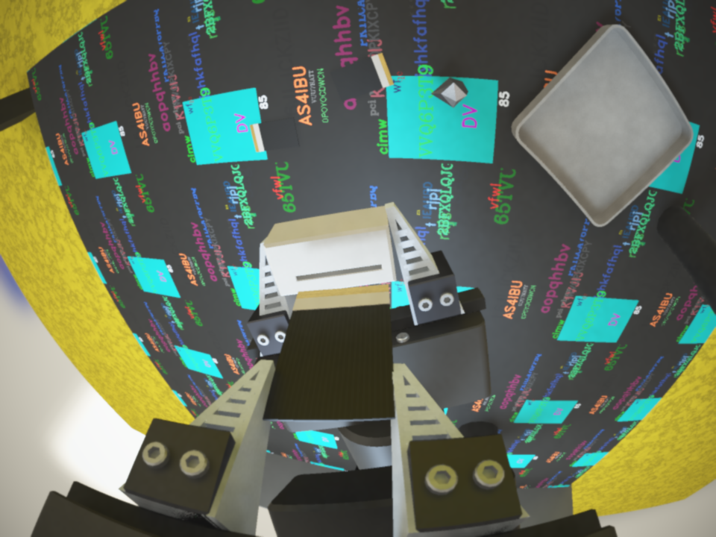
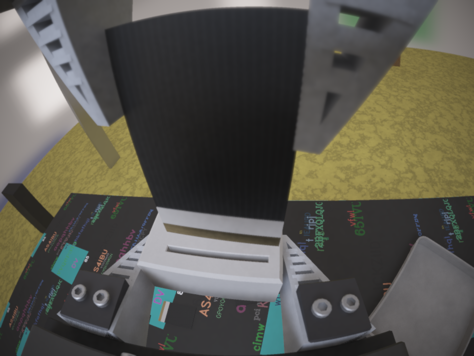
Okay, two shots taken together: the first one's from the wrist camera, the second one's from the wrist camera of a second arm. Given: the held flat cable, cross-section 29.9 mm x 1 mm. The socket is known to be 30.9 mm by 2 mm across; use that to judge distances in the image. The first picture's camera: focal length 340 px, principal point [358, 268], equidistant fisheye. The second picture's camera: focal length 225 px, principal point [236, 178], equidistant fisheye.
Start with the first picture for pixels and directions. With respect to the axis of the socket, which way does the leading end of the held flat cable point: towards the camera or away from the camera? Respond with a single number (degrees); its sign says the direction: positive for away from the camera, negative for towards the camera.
0
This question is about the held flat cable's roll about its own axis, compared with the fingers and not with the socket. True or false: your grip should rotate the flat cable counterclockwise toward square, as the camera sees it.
False
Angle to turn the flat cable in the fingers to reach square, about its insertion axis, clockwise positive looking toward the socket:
+7°
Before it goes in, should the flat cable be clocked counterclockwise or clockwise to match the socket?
counterclockwise
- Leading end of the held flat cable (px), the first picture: [342, 289]
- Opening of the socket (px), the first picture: [338, 272]
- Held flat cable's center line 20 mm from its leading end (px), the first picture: [337, 330]
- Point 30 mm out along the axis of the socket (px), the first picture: [330, 330]
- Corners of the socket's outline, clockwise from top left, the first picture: [295, 276], [381, 264], [382, 269], [297, 281]
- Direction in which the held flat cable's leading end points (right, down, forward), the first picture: [0.04, -0.52, 0.85]
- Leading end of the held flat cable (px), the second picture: [220, 238]
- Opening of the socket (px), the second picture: [216, 254]
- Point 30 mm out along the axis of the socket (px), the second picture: [202, 177]
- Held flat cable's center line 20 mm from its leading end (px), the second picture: [211, 180]
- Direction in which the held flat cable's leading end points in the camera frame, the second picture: [0.03, 0.75, 0.66]
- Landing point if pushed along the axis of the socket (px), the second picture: [223, 256]
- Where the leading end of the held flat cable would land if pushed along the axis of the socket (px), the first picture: [344, 273]
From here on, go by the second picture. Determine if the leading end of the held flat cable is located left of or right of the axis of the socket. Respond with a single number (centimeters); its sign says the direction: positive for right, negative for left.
0.19
